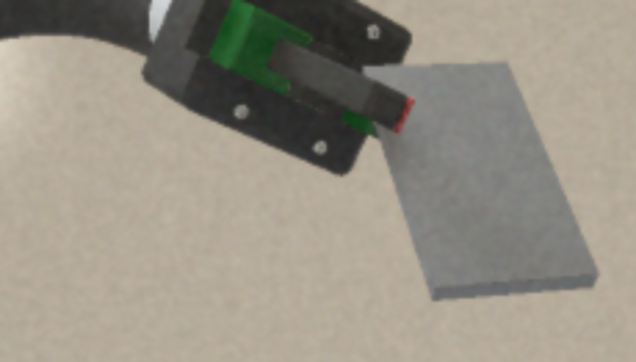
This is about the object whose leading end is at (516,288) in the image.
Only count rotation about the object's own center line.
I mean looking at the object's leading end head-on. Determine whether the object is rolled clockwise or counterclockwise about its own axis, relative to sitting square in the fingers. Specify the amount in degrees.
30° counterclockwise
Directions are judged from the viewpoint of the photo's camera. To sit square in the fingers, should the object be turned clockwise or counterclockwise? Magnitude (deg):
30° clockwise
